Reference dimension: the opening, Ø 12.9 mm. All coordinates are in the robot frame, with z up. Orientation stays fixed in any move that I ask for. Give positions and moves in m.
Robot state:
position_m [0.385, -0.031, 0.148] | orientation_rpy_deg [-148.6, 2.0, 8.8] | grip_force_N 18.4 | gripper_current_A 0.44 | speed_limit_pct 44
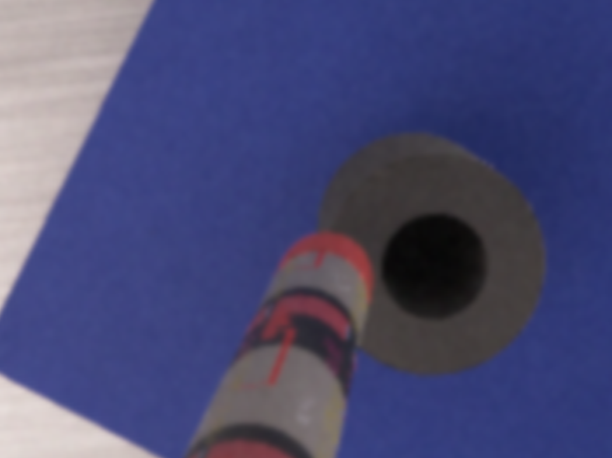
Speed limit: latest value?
44%
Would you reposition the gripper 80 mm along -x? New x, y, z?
[0.305, -0.031, 0.148]
